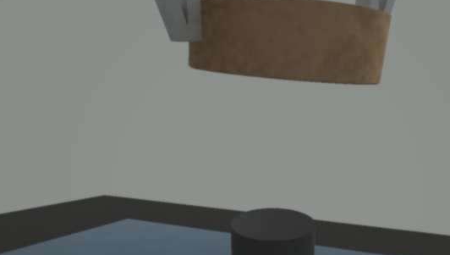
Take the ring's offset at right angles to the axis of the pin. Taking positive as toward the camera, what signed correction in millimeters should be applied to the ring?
+4.3 mm
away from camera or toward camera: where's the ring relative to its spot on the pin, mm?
away from camera, 4.3 mm
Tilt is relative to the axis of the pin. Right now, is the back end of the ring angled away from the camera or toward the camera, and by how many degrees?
Toward the camera, 1.7 degrees
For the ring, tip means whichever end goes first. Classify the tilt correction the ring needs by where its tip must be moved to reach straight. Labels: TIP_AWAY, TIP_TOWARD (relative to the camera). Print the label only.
TIP_TOWARD
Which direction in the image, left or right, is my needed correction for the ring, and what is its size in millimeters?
Left, 2.0 mm
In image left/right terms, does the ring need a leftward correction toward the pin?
Yes
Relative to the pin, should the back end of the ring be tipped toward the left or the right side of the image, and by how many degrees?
Toward the left side, 4.8 degrees
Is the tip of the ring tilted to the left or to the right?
The tip is tilted to the left.
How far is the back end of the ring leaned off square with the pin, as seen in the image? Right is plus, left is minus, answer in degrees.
4.8°
